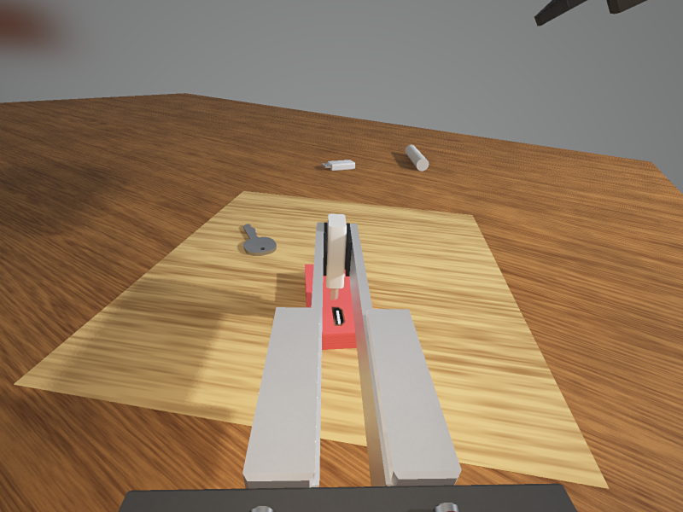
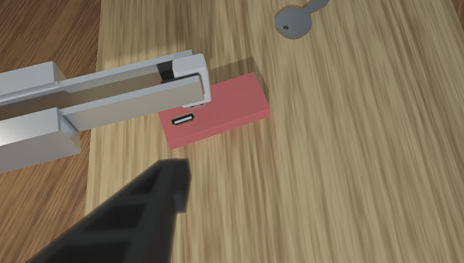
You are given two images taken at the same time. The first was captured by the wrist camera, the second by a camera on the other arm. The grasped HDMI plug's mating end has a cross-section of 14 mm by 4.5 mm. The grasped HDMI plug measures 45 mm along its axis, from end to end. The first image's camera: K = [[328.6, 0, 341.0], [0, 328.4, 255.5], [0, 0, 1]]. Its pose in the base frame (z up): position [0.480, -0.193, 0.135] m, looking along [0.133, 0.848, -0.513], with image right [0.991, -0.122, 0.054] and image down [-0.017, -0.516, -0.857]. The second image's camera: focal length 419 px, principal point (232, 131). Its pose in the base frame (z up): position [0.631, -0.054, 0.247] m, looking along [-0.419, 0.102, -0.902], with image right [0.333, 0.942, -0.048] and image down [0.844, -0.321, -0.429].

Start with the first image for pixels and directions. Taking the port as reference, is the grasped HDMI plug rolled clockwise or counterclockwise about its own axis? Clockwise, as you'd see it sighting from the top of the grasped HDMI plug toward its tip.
Clockwise
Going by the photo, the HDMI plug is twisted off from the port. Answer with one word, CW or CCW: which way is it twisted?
CW
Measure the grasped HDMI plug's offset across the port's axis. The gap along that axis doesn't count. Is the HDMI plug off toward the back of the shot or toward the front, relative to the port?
Toward the back
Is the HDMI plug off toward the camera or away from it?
away
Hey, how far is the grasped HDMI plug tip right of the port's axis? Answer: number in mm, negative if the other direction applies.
-3
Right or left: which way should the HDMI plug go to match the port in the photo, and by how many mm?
Right, 3 mm
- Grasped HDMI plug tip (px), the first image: (334, 293)
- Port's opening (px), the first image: (338, 315)
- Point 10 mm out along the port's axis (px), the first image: (339, 301)
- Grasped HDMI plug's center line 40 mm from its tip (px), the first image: (336, 229)
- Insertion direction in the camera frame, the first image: [-0.05, 0.86, 0.51]
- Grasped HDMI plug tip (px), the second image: (197, 105)
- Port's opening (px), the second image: (182, 119)
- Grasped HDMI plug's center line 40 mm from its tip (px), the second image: (190, 68)
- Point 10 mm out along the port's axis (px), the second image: (180, 112)
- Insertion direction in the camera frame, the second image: [0.05, 0.43, 0.90]
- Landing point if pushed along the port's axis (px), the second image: (198, 111)
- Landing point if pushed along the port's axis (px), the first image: (333, 303)
